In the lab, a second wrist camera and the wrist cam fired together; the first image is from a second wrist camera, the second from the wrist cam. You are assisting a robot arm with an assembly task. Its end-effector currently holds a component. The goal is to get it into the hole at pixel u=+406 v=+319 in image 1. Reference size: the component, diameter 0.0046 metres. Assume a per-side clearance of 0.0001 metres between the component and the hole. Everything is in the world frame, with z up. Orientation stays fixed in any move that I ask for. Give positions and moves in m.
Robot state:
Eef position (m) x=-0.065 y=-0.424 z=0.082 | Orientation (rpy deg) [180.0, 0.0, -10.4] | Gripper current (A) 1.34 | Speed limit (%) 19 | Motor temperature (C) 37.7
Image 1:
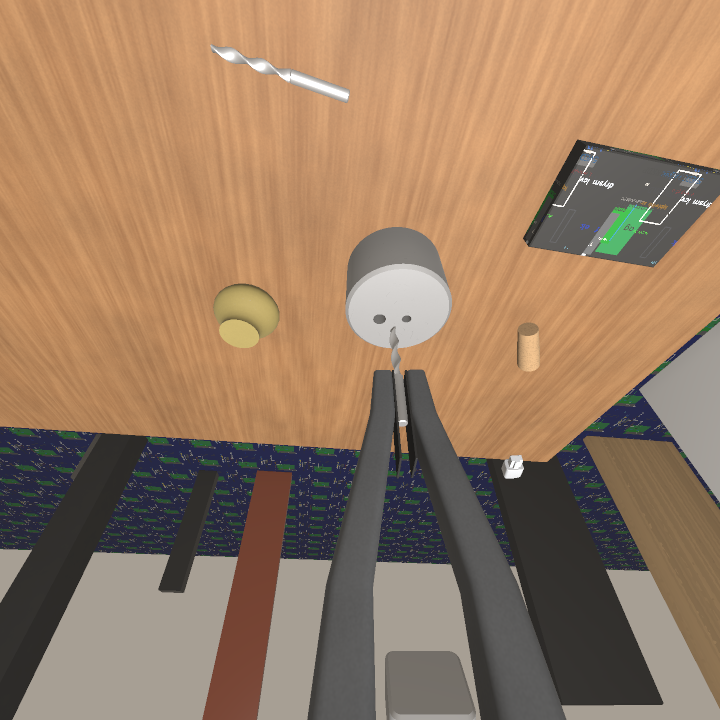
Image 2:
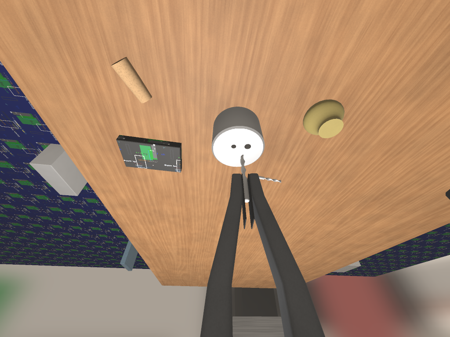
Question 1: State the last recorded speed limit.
19%
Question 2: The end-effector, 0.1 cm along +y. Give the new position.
x=-0.065 y=-0.423 z=0.082
